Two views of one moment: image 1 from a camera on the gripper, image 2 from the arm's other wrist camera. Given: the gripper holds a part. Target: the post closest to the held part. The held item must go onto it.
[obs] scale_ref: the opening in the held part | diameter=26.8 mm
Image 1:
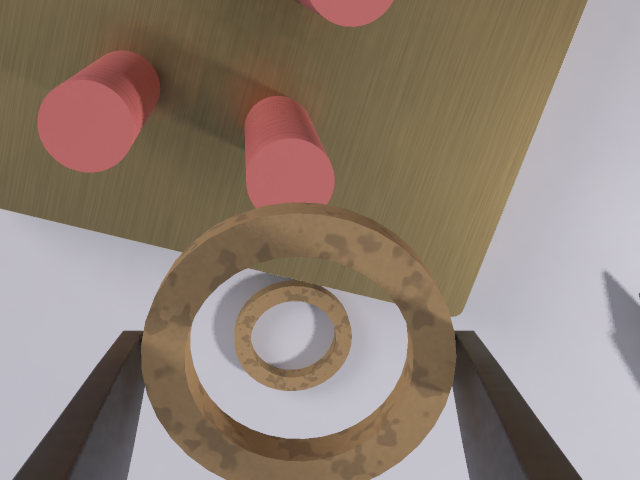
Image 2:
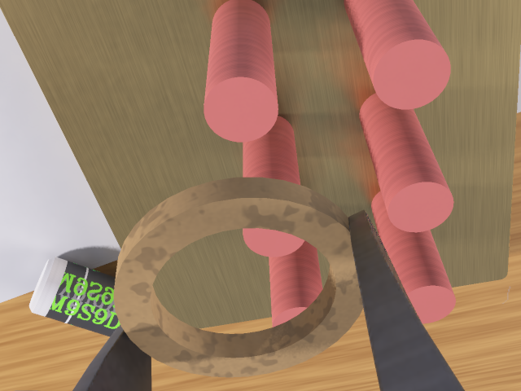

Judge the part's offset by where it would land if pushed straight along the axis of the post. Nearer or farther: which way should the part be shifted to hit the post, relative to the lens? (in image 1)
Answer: Nearer
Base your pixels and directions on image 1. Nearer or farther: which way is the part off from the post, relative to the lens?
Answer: Farther
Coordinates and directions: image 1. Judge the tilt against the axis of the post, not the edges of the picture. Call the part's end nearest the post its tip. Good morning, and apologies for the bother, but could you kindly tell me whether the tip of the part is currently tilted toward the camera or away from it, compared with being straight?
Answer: Away
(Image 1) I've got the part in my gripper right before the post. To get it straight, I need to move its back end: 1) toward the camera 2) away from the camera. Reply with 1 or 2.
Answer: 2
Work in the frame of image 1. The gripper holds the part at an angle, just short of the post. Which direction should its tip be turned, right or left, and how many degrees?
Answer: Left, 4 degrees
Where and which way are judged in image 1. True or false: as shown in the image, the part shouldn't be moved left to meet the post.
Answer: True
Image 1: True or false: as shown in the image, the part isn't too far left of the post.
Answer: False
